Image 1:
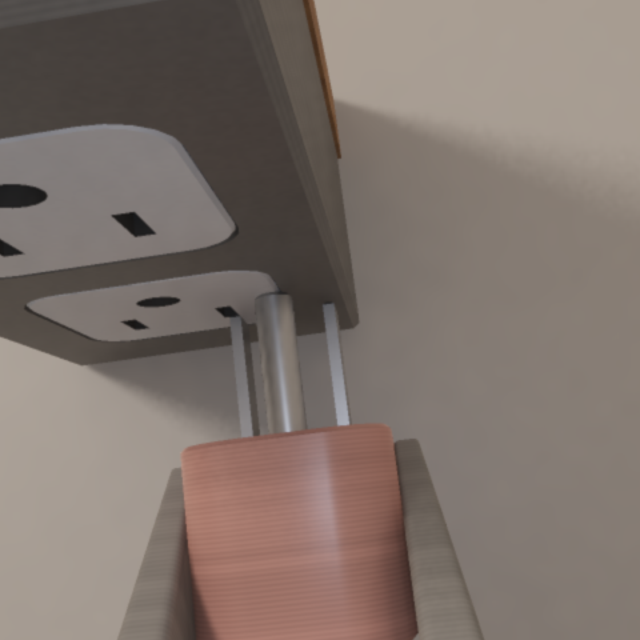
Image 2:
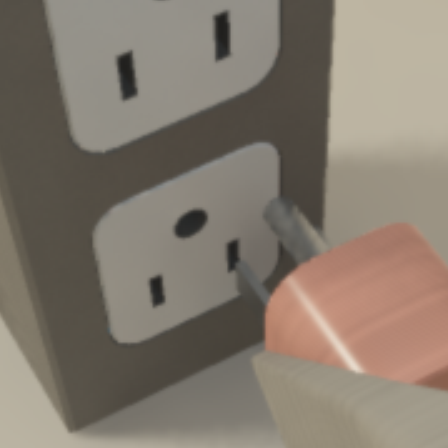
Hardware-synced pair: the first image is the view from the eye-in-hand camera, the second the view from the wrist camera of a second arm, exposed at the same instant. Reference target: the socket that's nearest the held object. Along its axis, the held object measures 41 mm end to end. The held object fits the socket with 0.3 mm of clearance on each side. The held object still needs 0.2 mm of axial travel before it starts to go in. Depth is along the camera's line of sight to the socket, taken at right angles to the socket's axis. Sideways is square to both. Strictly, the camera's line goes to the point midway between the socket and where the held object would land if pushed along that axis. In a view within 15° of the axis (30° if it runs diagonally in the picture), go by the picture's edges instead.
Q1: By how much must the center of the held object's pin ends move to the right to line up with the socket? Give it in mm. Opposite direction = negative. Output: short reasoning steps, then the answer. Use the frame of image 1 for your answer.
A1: Leading end at (279, 304), socket at (171, 311)
Gap along the axis ≈ 0.2 mm
Pushed straight in, it lands at (278, 303)
Its miss has a component of 108.0 px to the right
Scale that way ≈ 7.7 px/mm
Offset = 108.0 / 7.7 = 14.0 mm
Final answer: -14.0
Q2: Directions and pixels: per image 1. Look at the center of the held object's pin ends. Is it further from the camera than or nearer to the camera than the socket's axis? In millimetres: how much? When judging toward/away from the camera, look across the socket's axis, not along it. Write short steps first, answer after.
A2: Image 1: leading end at (279, 304), socket at (171, 311)
Image 2: leading end at (275, 233), socket at (193, 250)
Let g be the gap along the axis, d the offset away from image 1's camera, and s the offset to the right in image 1
s ≈ 14.0 mm
In image 1 it looks 0.4 mm out along the axis: 0.98 g + 0.22 d - 0.01 s = 0.4
In image 2 it looks 11.4 mm across the axis (right is positive): -0.48 d + 0.88 s = 11.4
Solving: g = 0.1 mm, d = 1.9 mm
Final answer: Further, 1.9 mm
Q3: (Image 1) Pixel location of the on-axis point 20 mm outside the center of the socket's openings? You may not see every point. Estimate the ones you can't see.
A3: (185, 468)
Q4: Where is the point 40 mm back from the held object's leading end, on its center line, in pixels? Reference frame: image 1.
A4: (315, 622)
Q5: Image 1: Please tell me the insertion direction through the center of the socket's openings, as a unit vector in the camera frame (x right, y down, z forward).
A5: [-0.12, -0.97, 0.21]
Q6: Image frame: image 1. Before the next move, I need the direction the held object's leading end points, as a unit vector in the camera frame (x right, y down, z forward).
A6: [-0.12, -0.97, 0.22]
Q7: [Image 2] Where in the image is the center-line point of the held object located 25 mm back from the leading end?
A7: (365, 354)
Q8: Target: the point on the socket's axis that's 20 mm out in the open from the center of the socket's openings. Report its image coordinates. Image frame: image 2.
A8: (263, 351)
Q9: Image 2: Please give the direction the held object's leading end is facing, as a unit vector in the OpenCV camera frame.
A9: [-0.49, -0.77, 0.41]
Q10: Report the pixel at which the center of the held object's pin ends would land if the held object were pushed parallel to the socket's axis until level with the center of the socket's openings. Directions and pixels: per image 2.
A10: (274, 232)
